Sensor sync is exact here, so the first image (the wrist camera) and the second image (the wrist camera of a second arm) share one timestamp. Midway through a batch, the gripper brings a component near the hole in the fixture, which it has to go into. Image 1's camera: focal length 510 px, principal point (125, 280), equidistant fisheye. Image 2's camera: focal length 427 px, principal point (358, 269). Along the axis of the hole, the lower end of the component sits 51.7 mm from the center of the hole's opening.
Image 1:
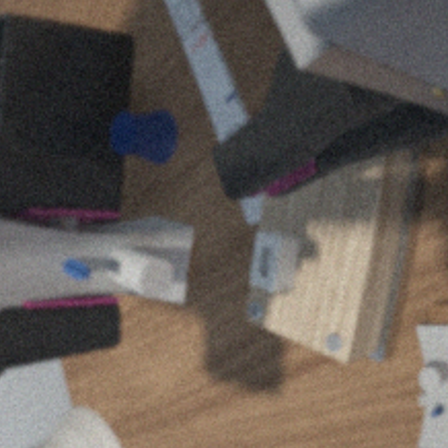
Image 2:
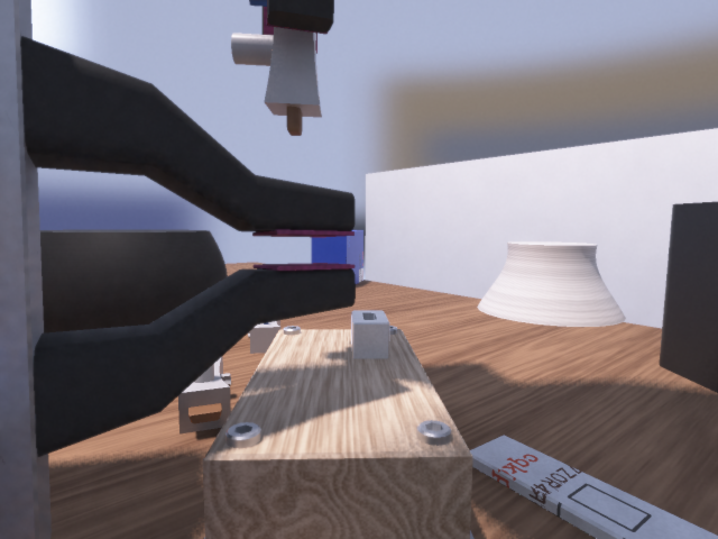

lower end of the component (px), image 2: (294, 133)

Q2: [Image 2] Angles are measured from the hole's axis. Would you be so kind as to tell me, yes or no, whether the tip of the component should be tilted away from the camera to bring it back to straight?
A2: No

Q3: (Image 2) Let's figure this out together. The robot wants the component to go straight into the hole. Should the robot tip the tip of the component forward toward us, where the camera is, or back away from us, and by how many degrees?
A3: Forward toward us, 2.9 degrees.
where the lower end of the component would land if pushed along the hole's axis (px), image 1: (321, 248)
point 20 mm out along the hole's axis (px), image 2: (370, 250)

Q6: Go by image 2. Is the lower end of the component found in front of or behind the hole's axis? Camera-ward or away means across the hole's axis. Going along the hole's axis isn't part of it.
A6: in front
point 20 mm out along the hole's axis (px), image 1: (220, 265)
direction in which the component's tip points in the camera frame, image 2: [-0.04, 0.99, 0.16]

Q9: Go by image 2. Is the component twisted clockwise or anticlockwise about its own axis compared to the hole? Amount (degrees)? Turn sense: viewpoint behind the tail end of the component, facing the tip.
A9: 0.5 degrees anticlockwise
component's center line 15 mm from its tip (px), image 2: (295, 74)
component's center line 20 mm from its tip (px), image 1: (112, 258)
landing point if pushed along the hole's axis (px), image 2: (296, 323)
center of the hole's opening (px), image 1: (264, 261)
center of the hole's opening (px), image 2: (369, 316)
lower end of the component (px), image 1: (189, 258)
